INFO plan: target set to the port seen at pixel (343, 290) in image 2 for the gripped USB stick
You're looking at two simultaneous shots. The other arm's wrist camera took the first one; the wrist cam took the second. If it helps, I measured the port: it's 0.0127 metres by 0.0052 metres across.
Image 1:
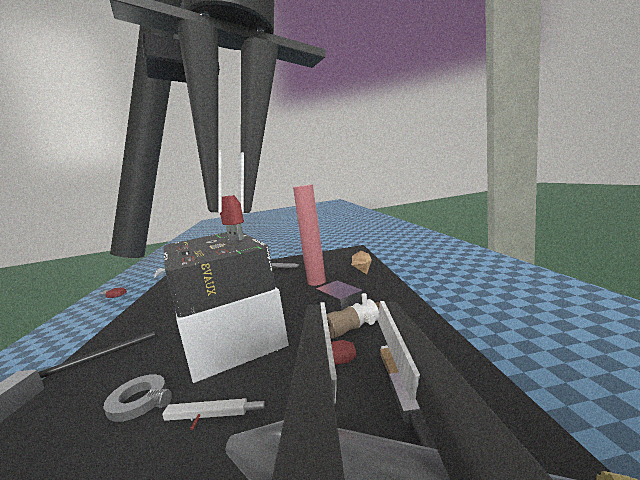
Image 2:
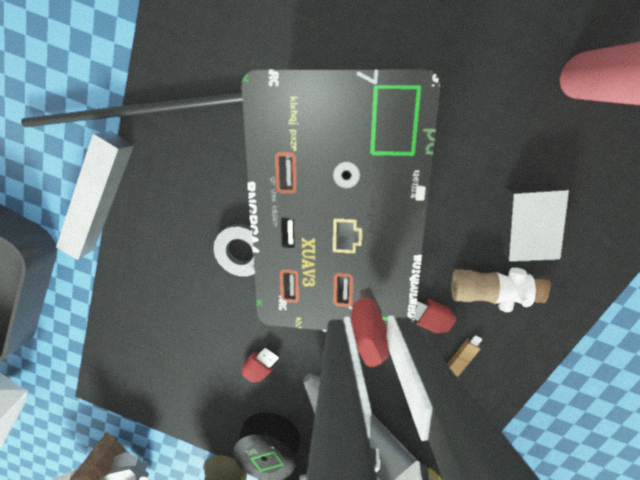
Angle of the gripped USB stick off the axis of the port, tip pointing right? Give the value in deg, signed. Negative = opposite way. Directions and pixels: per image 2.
0

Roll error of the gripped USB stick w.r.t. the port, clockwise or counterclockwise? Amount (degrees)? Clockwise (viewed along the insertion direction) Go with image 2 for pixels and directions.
Counterclockwise, 26°

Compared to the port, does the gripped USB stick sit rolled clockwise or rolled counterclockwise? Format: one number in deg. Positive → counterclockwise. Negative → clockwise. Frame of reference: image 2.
26

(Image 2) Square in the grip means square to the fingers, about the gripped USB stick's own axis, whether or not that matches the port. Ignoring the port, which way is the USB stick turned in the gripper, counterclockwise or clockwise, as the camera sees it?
It's turned counterclockwise in the gripper.

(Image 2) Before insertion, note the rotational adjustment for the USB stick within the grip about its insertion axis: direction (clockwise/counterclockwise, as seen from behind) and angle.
Clockwise, 26°

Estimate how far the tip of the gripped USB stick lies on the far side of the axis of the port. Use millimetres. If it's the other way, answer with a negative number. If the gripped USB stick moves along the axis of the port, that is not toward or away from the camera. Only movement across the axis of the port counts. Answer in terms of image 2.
0
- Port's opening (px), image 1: [221, 251]
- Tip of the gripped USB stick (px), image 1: [236, 239]
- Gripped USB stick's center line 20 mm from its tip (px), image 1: [230, 212]
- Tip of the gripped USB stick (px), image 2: [370, 301]
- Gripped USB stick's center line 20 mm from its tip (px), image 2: [369, 331]
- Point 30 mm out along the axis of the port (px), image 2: [335, 333]
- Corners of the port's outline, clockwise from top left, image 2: [337, 275], [349, 276], [348, 304], [336, 303]
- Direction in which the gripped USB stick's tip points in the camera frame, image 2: [0.14, -0.37, 0.92]
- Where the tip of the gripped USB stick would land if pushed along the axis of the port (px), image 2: [371, 293]
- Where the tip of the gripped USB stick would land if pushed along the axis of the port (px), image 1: [238, 247]
